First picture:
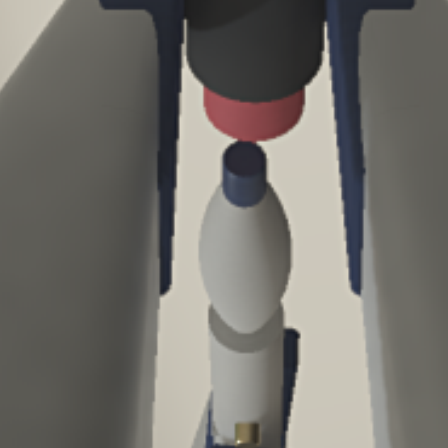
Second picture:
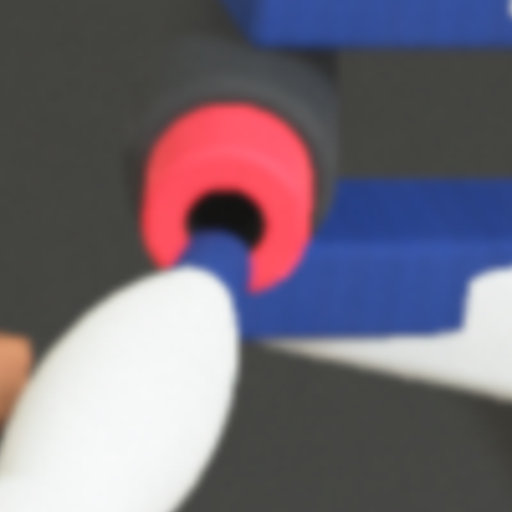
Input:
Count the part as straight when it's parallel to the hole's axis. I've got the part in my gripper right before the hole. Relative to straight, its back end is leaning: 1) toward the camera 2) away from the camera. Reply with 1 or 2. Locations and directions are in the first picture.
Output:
2

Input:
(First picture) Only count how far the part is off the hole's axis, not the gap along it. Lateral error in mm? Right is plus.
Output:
-0.9 mm

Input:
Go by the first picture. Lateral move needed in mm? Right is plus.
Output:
0.9 mm
